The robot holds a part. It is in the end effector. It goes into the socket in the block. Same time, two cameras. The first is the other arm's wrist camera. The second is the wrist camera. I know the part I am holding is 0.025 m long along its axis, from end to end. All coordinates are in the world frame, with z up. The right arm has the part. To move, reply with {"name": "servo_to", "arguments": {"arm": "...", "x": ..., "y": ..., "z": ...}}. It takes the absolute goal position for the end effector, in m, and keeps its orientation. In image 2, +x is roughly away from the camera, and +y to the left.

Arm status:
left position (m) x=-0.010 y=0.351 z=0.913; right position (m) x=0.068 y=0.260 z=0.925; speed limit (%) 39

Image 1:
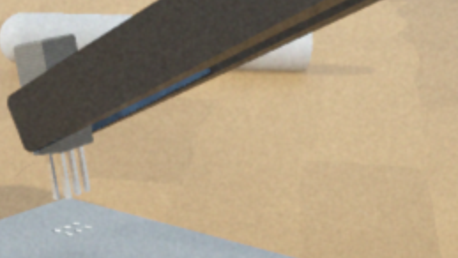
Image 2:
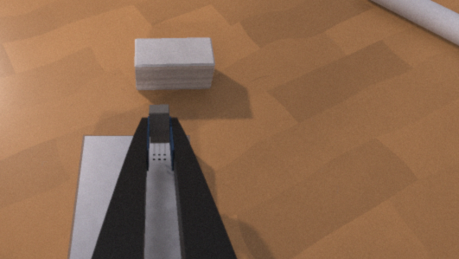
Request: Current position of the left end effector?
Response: x=-0.010 y=0.351 z=0.913
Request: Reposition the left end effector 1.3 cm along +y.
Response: {"name": "servo_to", "arguments": {"arm": "left", "x": -0.010, "y": 0.364, "z": 0.913}}
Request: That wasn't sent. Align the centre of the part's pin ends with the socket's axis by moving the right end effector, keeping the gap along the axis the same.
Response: {"name": "servo_to", "arguments": {"arm": "right", "x": 0.068, "y": 0.260, "z": 0.925}}
